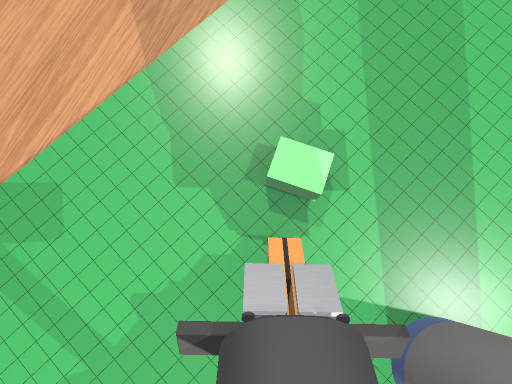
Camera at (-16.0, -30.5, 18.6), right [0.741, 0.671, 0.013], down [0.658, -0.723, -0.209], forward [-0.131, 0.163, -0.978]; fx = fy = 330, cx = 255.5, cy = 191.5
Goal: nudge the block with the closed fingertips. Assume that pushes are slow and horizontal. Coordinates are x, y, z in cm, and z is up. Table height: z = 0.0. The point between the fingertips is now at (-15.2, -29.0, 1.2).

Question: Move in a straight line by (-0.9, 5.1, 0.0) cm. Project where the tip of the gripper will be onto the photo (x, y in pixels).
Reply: (330, 169)

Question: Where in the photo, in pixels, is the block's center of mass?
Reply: (298, 169)

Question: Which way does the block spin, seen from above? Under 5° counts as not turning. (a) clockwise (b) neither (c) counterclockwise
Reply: c

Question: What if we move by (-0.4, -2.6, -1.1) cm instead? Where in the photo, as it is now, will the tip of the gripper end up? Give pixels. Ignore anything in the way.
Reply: (244, 283)
